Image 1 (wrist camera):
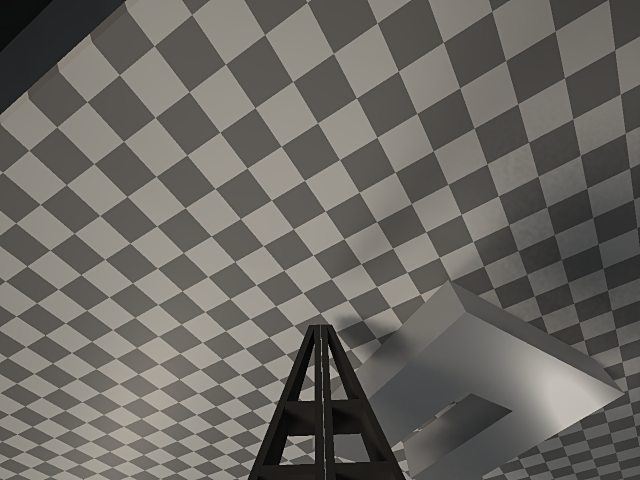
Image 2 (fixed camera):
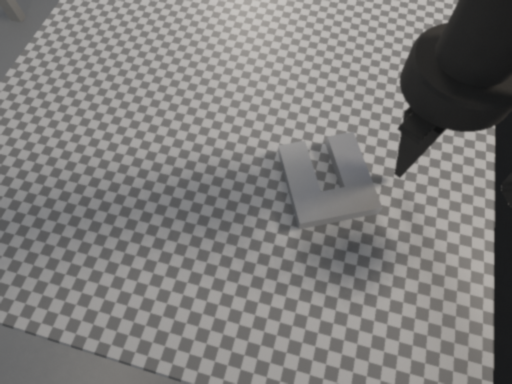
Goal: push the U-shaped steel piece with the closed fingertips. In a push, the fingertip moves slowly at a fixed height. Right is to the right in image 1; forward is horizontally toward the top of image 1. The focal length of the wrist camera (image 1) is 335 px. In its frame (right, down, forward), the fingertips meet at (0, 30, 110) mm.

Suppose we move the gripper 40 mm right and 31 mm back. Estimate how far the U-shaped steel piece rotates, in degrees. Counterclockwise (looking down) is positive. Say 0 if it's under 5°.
0

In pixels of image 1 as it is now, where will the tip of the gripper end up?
(426, 388)
